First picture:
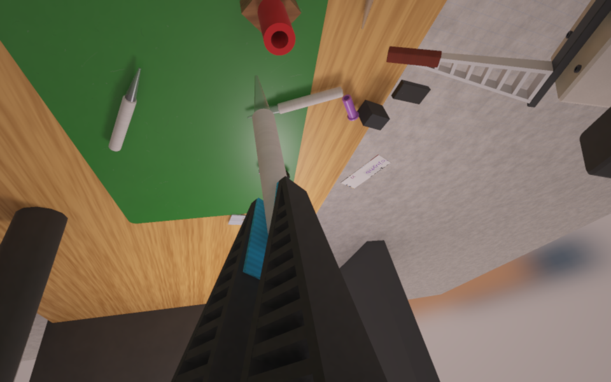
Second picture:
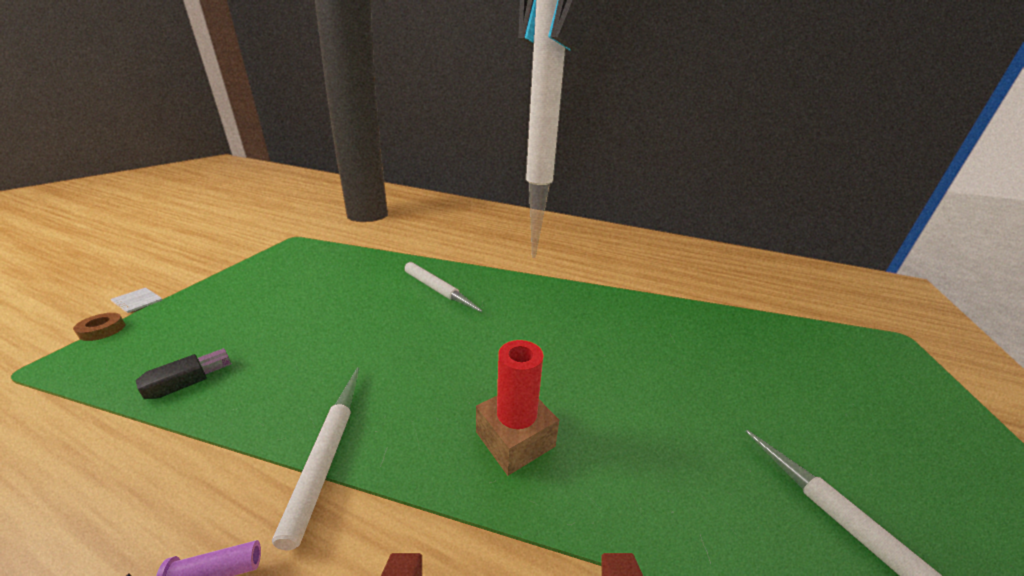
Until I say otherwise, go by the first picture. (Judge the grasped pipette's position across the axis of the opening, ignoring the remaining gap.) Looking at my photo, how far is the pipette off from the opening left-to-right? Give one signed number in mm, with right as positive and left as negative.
-19.9 mm
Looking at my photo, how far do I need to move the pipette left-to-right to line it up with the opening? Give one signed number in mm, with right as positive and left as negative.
+19.9 mm
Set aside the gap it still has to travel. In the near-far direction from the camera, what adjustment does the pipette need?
Move it farther from the camera.
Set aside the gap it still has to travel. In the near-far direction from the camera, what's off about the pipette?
It's too near the camera.
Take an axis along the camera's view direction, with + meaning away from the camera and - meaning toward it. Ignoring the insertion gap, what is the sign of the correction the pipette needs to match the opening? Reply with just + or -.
+
